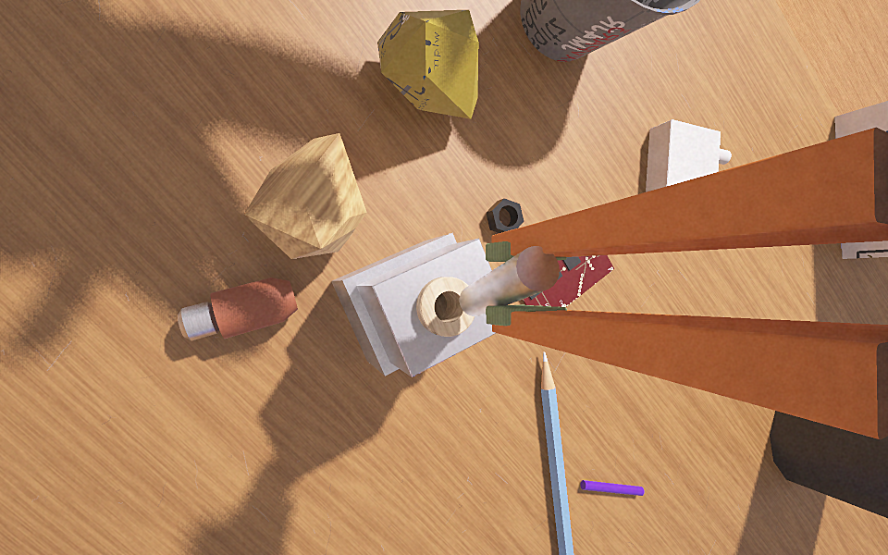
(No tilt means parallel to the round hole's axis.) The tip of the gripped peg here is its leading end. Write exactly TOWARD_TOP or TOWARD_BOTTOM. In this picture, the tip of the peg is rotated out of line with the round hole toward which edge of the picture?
TOWARD_BOTTOM
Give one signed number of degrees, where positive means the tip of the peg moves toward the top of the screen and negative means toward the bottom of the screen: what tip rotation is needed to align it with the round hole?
9.3
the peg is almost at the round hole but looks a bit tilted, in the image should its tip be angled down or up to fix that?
its tip should be angled up.
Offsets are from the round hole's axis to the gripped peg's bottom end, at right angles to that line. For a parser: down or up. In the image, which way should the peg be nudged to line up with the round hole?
down
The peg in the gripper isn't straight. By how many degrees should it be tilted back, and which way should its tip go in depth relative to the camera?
7.3°, tip toward the camera
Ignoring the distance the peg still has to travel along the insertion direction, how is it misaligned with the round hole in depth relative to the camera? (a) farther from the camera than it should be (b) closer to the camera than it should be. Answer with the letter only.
a
